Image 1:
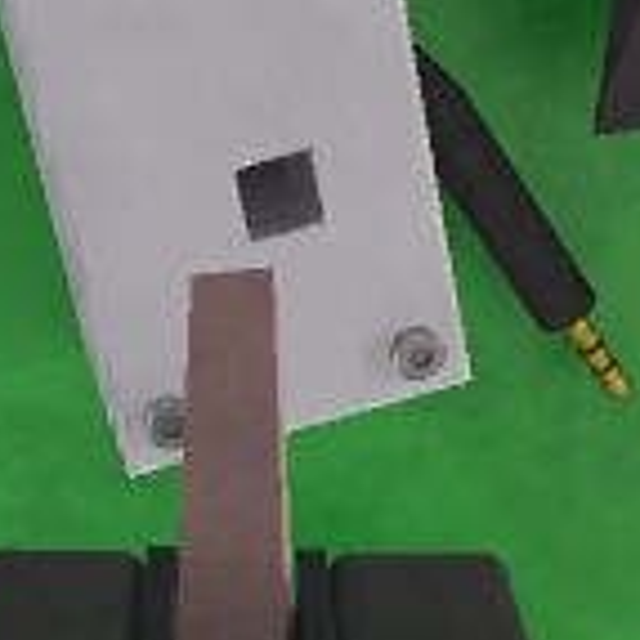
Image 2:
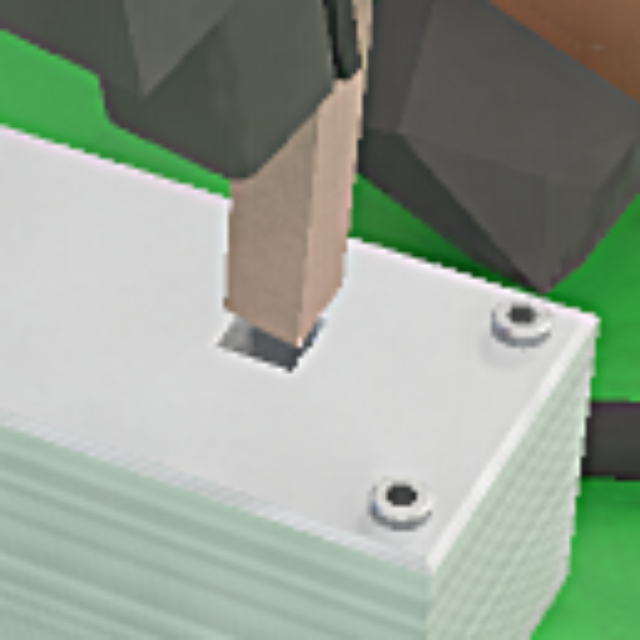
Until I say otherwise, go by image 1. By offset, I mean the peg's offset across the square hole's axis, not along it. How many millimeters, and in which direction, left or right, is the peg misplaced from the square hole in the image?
7.0 mm, left
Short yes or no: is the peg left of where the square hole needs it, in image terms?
Yes
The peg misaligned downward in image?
Yes
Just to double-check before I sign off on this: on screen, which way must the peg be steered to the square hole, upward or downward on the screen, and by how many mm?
Upward, 6.5 mm
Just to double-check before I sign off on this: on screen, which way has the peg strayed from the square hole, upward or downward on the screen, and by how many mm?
Downward, 6.5 mm
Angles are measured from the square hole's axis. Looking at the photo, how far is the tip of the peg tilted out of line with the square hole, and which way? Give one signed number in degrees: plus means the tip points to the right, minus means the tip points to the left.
11.5°
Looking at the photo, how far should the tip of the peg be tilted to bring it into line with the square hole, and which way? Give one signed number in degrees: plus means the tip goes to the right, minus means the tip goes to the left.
-11.5°
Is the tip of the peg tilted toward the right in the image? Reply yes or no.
yes
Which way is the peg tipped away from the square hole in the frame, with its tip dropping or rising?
rising
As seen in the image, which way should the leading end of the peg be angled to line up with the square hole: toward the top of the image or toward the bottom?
bottom
